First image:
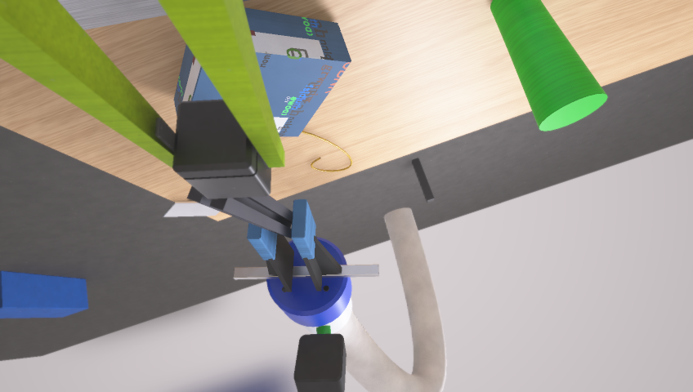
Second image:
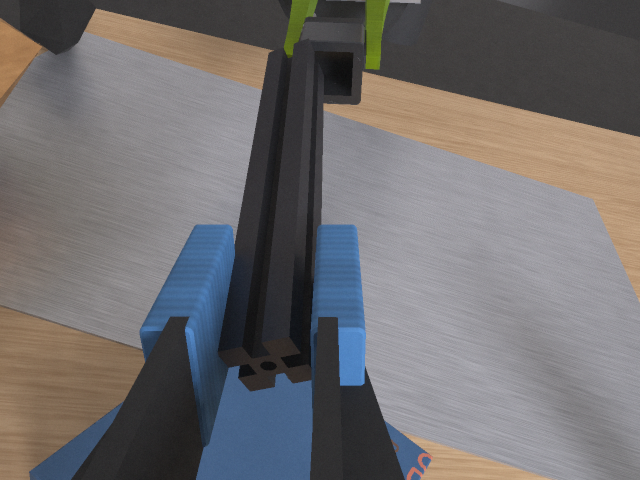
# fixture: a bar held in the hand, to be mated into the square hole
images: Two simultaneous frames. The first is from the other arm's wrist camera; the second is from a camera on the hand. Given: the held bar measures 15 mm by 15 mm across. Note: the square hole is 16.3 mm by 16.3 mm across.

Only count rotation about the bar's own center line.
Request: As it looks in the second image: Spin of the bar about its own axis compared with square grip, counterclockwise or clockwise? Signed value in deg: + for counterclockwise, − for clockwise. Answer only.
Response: 20

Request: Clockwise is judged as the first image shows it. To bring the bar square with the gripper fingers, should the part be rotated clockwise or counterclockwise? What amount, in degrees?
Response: Counterclockwise, 20°

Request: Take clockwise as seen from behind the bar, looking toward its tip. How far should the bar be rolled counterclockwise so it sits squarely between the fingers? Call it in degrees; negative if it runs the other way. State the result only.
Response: -20
